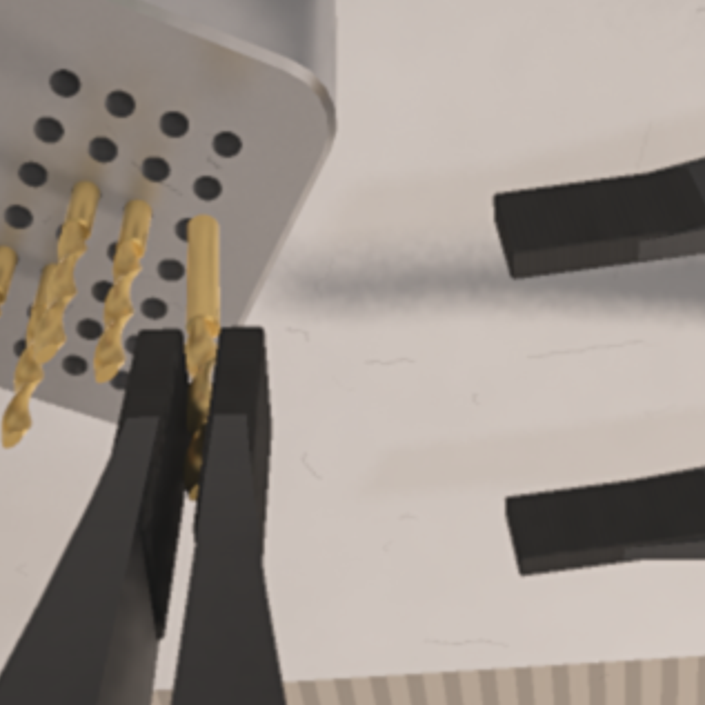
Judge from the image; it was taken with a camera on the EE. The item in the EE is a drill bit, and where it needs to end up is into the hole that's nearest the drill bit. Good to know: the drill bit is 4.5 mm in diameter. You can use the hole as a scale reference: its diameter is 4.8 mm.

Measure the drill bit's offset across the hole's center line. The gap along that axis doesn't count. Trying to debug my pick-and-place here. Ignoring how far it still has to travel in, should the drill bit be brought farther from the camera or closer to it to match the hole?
Closer
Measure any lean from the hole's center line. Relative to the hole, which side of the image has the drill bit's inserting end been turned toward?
Left
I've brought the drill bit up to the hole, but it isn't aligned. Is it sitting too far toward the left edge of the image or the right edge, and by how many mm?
The left edge, 2.1 mm
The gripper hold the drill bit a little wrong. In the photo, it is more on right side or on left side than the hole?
Left side
